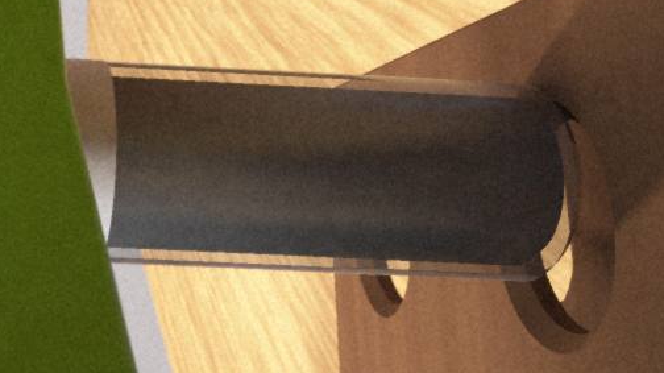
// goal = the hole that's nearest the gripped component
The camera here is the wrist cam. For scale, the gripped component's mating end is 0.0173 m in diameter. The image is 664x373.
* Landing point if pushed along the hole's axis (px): (539,181)
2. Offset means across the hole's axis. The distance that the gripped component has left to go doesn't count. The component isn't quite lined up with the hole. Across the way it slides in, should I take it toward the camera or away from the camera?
toward
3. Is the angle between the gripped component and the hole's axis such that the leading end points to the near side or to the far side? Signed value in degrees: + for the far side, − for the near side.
4
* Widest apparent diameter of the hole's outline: 217 px
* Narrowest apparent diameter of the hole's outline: 102 px
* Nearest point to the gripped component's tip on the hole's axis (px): (537,223)
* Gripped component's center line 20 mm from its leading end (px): (308,170)
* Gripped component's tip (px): (530,181)
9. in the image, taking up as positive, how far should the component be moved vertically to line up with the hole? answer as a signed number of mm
-4 mm
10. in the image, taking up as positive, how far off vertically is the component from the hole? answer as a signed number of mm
+4 mm
